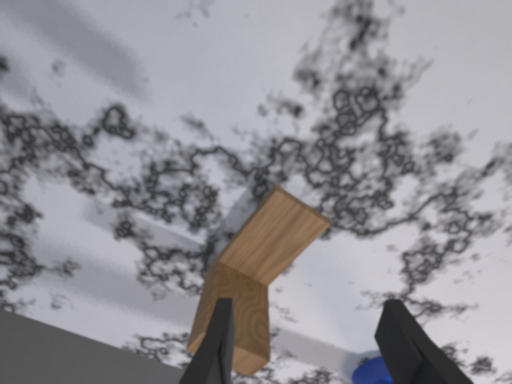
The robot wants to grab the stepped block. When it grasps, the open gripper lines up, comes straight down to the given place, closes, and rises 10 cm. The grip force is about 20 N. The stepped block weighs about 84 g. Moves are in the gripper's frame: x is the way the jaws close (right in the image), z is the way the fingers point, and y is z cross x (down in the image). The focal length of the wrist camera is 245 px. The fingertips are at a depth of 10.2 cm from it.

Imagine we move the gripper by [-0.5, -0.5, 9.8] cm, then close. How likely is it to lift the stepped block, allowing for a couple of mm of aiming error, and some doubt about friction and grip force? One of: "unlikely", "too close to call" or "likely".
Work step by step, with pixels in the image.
Open fingertips: [239, 197] and [318, 197]
Their height above the table: 0.5 cm
Way in: clear.
The fingers overlap it by 0.6 cm from their tips.
They meet a corner or a slope.
That's too steep for friction to hold.
Answer: unlikely

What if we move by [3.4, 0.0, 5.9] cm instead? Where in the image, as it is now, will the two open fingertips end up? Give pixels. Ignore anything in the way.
[297, 233] and [393, 233]

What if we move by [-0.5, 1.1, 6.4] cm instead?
[237, 241] and [327, 241]

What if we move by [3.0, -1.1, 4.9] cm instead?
[293, 227] and [399, 228]
